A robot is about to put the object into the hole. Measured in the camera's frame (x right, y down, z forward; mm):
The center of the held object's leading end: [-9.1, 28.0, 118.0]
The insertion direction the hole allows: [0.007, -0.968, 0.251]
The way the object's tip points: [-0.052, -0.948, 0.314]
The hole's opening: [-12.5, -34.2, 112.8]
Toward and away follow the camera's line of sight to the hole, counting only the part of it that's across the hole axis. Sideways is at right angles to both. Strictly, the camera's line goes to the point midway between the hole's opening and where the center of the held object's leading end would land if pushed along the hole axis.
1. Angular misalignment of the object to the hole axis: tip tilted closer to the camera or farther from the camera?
farther
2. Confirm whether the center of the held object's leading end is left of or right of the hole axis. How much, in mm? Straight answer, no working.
right, 5.8 mm
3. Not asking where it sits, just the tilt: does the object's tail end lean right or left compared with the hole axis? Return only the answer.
right
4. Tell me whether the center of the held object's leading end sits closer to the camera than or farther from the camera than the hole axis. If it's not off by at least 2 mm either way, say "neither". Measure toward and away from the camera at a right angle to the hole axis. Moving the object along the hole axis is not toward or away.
farther
